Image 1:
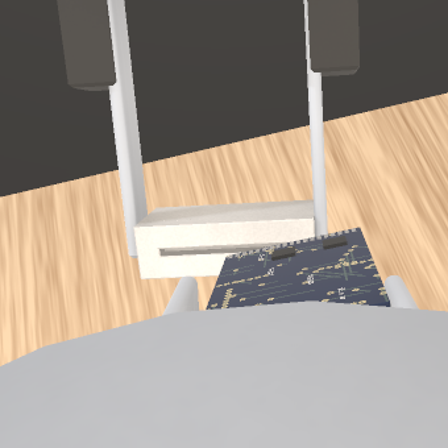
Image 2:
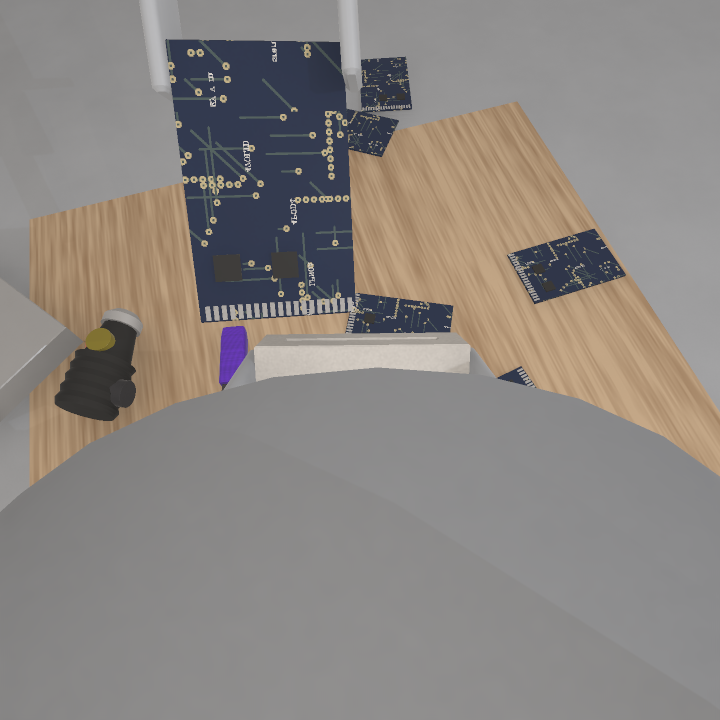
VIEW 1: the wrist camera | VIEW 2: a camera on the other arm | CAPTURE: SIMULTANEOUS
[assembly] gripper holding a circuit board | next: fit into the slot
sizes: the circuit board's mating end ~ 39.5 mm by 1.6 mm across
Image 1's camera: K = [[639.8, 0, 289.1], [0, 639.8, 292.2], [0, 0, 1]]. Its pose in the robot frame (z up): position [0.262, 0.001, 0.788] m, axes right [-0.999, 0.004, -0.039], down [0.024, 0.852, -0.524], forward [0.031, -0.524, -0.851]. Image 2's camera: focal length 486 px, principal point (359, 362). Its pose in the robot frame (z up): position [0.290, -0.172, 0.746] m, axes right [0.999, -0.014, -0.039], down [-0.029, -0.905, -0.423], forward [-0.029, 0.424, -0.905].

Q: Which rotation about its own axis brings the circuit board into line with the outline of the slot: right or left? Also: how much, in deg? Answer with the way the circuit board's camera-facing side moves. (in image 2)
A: left, 9°
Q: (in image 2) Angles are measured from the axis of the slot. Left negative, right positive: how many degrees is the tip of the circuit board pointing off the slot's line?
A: 2°
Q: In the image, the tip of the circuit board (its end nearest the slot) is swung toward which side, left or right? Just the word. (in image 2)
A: right
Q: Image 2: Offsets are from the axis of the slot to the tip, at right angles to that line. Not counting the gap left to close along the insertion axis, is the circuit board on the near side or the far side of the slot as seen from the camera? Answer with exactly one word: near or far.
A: near
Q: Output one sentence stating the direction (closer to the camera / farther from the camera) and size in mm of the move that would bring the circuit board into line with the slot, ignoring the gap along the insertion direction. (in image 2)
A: Move it 1.0 mm farther from the camera.
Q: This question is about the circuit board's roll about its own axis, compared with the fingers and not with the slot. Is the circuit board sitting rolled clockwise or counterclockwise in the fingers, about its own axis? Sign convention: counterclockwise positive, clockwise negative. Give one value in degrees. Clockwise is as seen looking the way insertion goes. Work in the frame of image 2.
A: 13
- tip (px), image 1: (293, 243)
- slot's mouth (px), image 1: (225, 249)
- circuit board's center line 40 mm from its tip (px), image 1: (292, 288)
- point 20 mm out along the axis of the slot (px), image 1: (214, 269)
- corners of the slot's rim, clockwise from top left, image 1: (159, 249), (291, 243), (291, 250), (160, 256)
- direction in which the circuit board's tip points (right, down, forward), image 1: [0.01, -0.33, 0.95]
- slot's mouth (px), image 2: (361, 338)
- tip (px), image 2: (280, 317)
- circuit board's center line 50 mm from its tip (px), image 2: (262, 105)
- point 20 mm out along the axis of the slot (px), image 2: (361, 262)
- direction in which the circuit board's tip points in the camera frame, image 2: [0.05, 0.97, 0.25]
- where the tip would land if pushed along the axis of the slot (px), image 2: (281, 341)
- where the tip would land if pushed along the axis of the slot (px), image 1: (294, 238)
